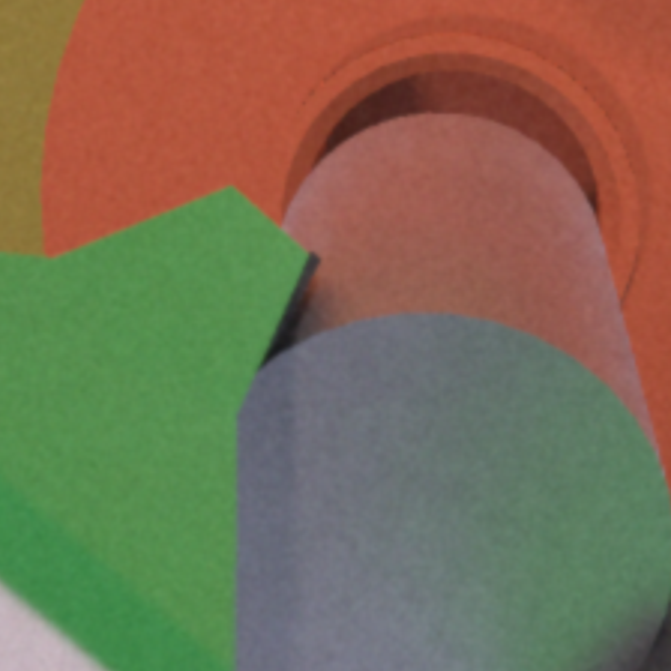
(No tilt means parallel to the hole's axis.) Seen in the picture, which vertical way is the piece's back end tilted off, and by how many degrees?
Down, 3.1°
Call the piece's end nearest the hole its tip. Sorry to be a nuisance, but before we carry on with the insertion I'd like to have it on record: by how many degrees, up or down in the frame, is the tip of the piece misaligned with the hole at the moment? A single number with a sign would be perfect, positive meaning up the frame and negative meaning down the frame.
+3.1°
